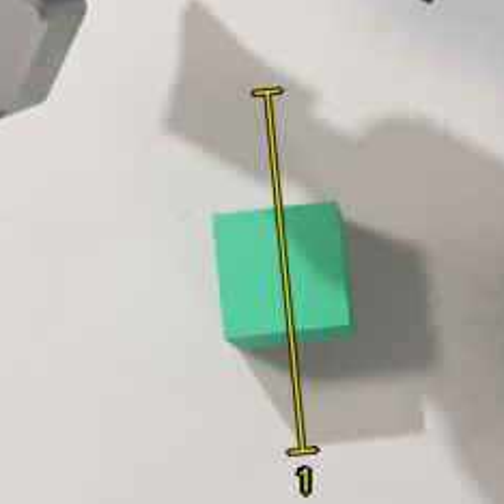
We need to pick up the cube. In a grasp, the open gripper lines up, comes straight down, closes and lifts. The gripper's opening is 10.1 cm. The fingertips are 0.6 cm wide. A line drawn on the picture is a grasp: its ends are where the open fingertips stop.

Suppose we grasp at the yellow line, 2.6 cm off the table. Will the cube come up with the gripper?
Yes
